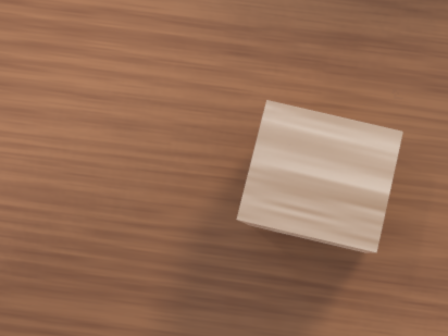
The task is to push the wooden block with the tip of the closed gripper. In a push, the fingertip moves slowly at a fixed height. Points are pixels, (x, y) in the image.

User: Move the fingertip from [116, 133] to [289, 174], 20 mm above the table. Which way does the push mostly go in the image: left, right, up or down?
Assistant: right

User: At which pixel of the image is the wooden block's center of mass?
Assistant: [320, 182]

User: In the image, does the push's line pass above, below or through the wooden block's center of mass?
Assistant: Through it

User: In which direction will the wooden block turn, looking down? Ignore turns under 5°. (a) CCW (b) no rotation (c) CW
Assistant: b
